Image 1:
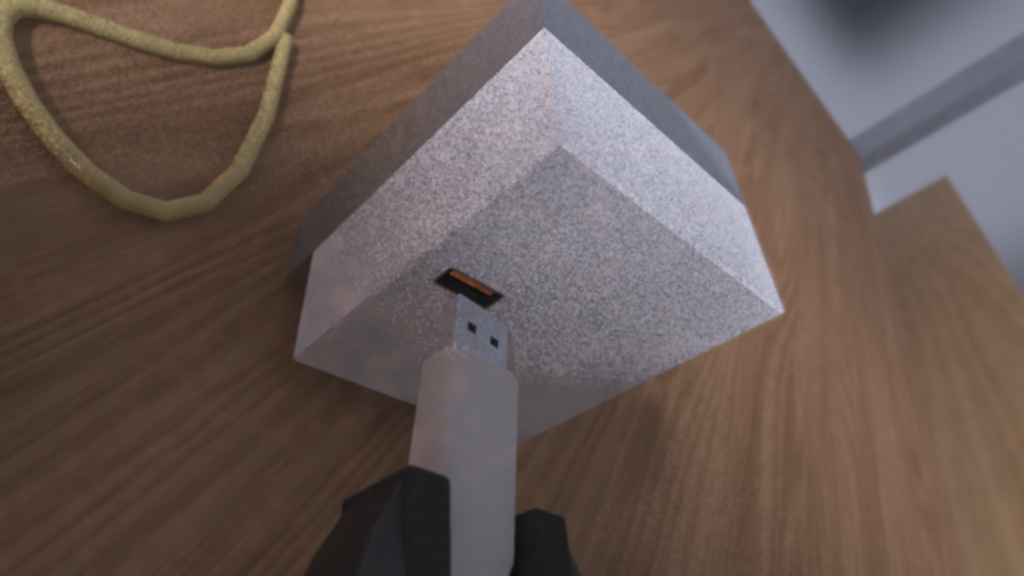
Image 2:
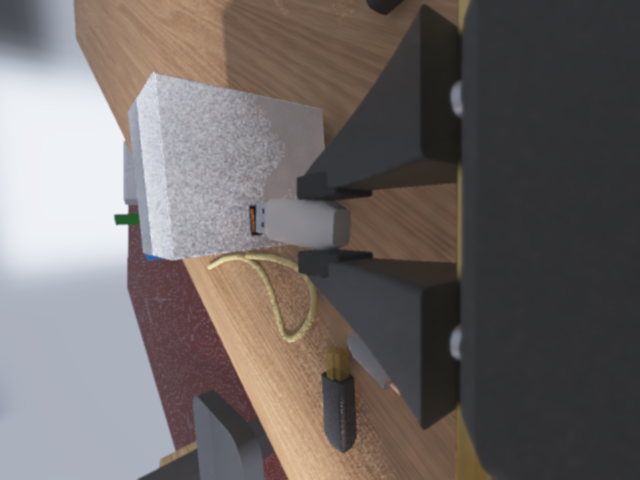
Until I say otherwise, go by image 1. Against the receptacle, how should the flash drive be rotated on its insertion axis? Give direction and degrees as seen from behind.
Anticlockwise 3°
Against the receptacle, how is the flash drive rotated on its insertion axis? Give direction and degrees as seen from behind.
Clockwise 3°
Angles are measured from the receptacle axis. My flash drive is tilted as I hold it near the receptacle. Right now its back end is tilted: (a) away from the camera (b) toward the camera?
b
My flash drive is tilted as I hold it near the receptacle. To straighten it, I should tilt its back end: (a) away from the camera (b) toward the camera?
a
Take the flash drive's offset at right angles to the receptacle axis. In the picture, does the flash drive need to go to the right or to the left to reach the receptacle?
It needs to go to the left.
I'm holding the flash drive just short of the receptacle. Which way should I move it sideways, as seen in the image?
Left.
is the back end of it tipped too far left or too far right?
left
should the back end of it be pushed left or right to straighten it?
right
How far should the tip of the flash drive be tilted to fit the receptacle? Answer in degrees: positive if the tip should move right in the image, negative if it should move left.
-4°
